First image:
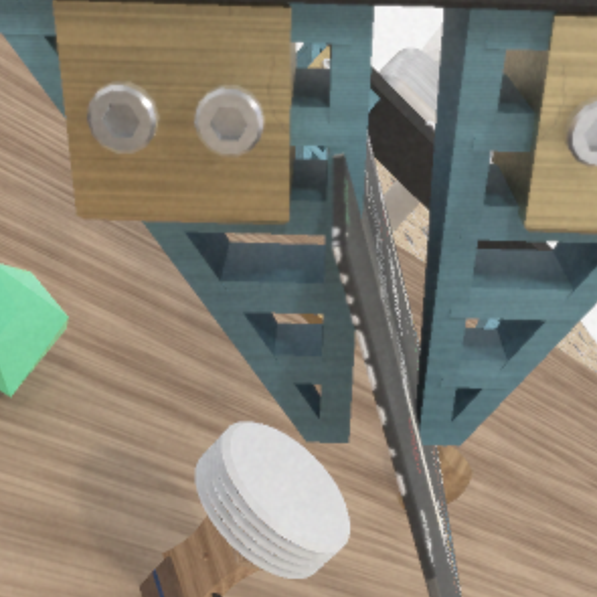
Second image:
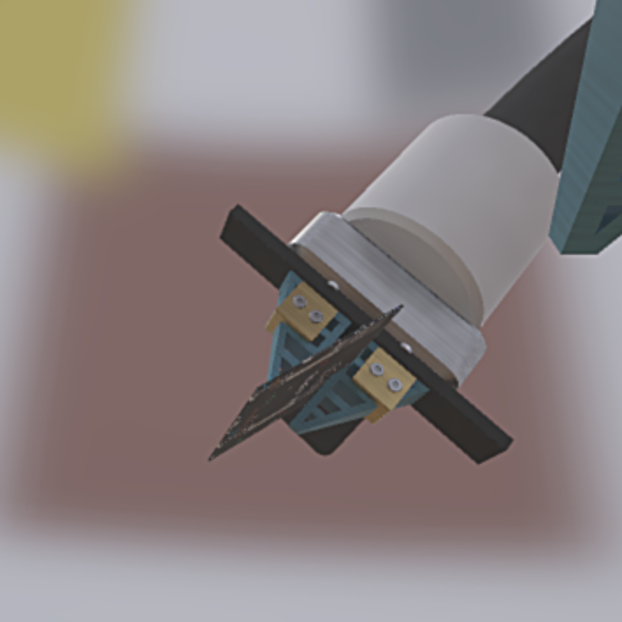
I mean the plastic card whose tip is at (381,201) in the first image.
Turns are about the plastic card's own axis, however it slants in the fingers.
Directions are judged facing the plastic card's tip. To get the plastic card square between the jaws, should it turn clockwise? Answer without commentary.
no
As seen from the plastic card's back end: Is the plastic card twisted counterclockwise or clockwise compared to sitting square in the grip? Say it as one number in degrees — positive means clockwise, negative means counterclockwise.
-17
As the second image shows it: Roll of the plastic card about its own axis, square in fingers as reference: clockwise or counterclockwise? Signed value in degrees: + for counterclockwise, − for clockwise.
-17
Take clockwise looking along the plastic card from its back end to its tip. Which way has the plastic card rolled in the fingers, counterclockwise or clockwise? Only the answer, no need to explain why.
counterclockwise
